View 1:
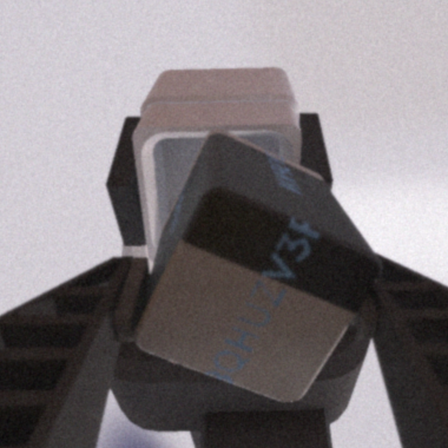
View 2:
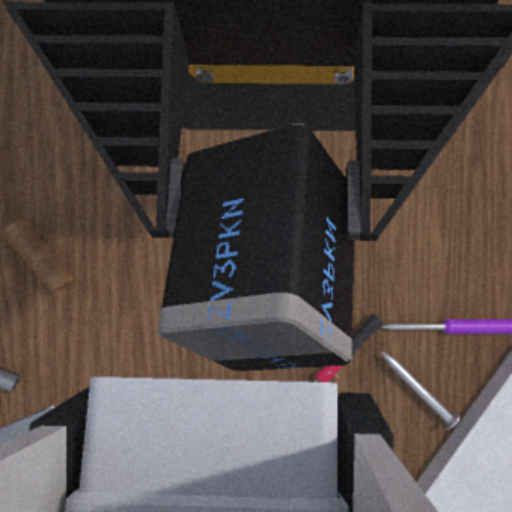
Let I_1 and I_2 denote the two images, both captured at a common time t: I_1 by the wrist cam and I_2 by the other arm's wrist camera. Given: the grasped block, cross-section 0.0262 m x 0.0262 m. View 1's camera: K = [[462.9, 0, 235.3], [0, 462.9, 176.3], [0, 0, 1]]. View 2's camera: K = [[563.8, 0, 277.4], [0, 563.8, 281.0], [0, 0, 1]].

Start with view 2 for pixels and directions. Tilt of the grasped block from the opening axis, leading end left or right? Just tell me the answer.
Left
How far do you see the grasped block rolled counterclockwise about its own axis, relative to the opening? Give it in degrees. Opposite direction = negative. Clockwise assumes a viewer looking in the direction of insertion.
-28
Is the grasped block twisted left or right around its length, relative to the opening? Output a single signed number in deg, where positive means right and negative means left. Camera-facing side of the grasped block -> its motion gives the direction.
-28
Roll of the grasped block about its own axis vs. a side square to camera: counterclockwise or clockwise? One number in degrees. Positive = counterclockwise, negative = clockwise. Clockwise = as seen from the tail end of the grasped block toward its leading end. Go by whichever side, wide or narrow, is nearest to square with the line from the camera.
-32
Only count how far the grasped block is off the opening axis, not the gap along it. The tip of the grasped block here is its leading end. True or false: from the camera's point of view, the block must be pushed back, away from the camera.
False
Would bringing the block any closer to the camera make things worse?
No
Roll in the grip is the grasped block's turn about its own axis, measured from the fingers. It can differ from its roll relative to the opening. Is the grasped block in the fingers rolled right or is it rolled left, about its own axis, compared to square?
Left
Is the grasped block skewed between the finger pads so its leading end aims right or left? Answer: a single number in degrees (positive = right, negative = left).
-3
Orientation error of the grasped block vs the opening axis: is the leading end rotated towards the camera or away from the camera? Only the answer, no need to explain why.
Towards
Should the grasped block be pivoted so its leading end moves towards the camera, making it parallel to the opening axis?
No
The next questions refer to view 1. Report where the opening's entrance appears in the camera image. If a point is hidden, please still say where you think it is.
(219, 199)
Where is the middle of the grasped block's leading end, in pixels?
(242, 206)
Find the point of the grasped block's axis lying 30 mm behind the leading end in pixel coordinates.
(253, 282)
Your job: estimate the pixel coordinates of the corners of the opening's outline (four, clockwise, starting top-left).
(148, 141), (285, 139), (282, 251), (161, 253)
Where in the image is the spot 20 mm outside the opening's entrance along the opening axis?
(215, 253)
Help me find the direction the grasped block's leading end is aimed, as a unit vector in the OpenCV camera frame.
[-0.04, -0.30, 0.95]
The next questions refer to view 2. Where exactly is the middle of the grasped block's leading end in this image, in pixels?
(257, 350)
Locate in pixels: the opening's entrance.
(225, 387)
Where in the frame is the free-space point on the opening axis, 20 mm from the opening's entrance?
(230, 272)
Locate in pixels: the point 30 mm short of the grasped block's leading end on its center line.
(271, 201)
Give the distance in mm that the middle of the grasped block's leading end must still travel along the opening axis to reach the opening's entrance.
7 mm
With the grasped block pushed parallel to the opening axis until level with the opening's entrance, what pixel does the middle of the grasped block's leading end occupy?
(256, 388)
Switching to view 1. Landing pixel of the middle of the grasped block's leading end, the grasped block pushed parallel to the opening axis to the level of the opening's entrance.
(242, 191)
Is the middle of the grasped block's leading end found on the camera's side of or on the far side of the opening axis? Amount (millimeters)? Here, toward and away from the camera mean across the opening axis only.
Camera's side, 2 mm
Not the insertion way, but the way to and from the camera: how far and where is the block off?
2 mm too close to the camera
